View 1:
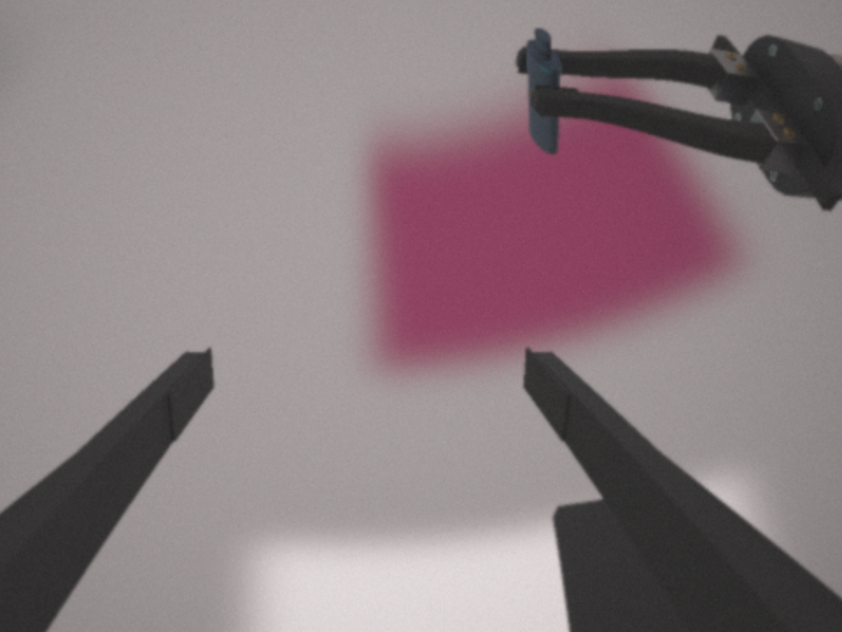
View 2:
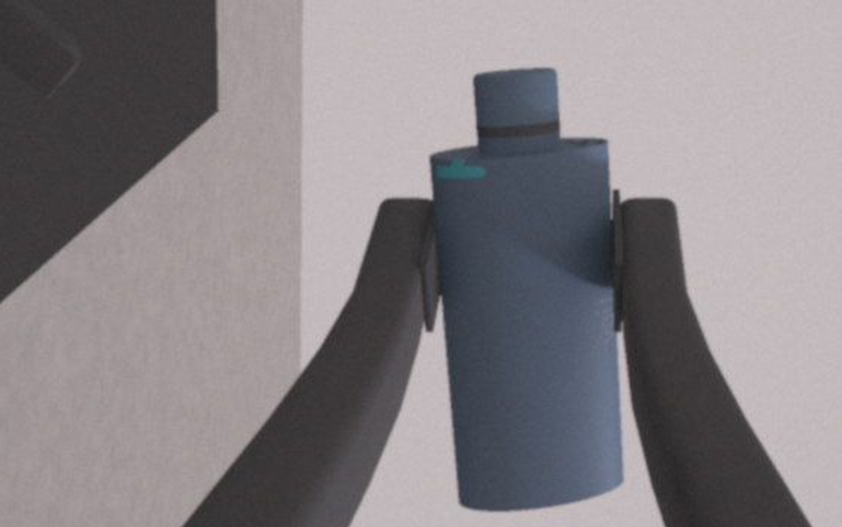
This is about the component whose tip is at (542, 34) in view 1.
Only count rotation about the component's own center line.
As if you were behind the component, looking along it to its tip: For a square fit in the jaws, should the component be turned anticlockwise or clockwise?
Anticlockwise
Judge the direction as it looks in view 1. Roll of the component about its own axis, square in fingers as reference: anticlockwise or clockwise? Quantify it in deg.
Anticlockwise, 13 degrees
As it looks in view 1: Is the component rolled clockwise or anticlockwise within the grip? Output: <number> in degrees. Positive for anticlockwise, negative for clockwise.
13
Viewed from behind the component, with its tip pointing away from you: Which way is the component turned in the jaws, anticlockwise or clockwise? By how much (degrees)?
Clockwise, 13 degrees
